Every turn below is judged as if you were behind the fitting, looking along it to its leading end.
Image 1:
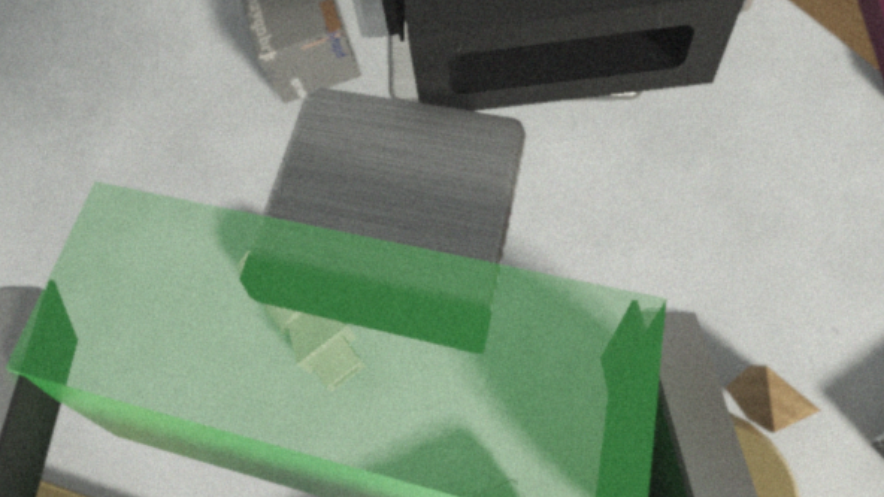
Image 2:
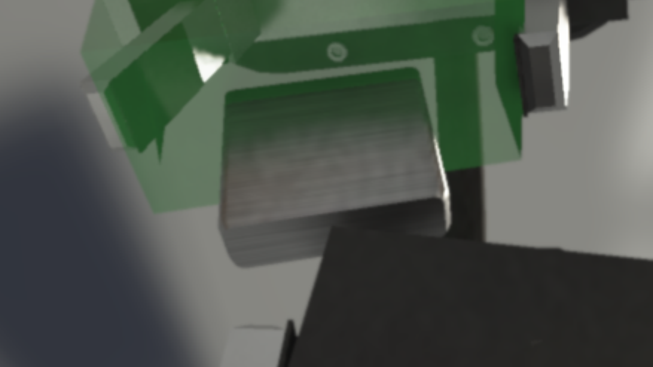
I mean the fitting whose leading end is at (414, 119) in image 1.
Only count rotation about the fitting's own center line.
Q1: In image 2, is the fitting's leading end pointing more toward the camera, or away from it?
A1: Toward

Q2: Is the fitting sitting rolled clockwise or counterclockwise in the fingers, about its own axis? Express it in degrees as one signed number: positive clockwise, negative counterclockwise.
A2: -9

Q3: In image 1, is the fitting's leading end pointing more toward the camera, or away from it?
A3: Away
